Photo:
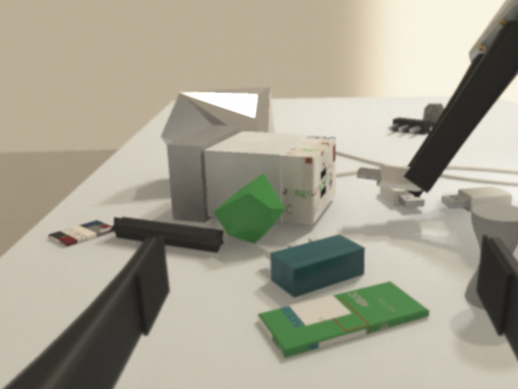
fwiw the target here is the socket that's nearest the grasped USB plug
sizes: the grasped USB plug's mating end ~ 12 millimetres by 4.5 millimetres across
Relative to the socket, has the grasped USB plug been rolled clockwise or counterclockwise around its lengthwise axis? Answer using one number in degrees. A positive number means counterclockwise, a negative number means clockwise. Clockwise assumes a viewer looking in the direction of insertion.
-27
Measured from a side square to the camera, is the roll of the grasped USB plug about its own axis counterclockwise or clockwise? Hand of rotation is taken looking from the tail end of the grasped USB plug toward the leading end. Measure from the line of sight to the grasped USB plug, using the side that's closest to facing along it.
Clockwise
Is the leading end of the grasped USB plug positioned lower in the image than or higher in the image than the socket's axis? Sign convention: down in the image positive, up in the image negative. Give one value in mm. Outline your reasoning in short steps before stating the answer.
Leading end at [358, 172], socket at [323, 173]
Gap along the axis ≈ 20.1 mm
Pushed straight in, it lands at [323, 170]
Its miss has a component of 3.2 px up in the image
Scale that way ≈ 1.76 px/mm
Offset = 3.2 / 1.76 = 1.8 mm
=> -1.8
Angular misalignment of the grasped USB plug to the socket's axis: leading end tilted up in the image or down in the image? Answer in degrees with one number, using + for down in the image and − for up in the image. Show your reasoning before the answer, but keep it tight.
Leading end at [358, 172]
20 mm back along its center line: [393, 176]
If it were straight, that would be at [394, 174]
The difference has a component of 2.3 px down in the image
At about 1.8 px/mm, that's 2.3 / 1.8 = 1.3 mm
Its tail end leans asin(1.3 / 20) = 4° that way, so its leading end points up in the image
=> -4
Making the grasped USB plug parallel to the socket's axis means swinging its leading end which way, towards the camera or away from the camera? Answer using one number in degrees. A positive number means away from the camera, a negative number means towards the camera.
16
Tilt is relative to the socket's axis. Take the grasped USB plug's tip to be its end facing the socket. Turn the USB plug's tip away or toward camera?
away
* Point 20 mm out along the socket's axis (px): [358, 175]
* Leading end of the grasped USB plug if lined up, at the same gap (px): [358, 175]
